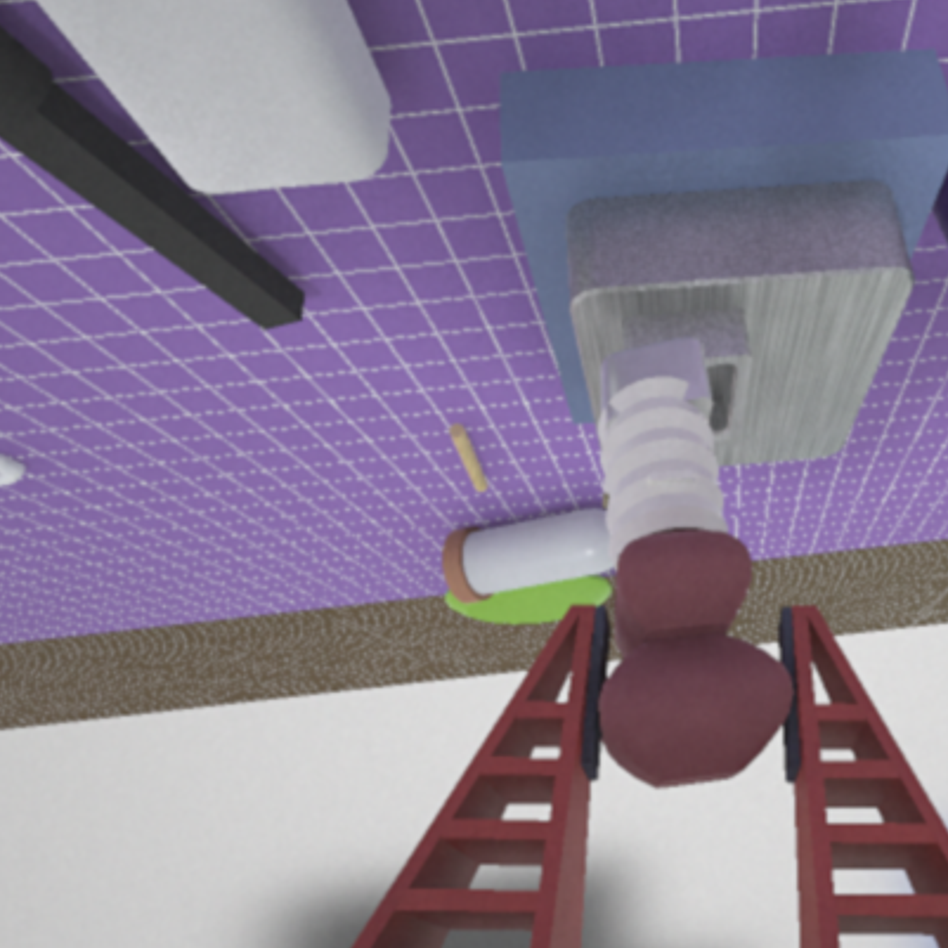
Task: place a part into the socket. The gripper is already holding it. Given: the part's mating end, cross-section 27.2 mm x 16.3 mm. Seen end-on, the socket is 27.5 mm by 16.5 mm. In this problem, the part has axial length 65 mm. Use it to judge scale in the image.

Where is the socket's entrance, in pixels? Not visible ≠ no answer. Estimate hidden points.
[688, 405]

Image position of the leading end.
[648, 381]

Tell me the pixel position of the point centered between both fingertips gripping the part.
[693, 616]

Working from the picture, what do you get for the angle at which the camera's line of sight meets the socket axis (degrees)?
62°

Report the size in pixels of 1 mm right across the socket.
5.2

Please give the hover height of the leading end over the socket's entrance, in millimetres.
3.1 mm

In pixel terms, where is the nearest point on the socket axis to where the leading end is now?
[690, 419]

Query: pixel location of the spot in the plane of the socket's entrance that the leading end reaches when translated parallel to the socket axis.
[646, 366]

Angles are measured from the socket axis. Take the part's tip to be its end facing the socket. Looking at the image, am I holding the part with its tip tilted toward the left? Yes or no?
Yes

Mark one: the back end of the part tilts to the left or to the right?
right

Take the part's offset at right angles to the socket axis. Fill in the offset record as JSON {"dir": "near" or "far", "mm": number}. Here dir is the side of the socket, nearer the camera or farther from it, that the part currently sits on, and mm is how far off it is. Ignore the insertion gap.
{"dir": "near", "mm": 15.7}

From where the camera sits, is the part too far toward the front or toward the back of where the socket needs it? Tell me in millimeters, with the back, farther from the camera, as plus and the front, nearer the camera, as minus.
-15.7 mm

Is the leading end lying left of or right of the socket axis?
Left

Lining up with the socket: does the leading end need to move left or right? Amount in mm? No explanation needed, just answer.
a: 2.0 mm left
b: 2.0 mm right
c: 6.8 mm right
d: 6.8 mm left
c

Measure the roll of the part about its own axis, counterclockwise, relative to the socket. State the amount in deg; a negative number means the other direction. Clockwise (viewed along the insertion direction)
-5
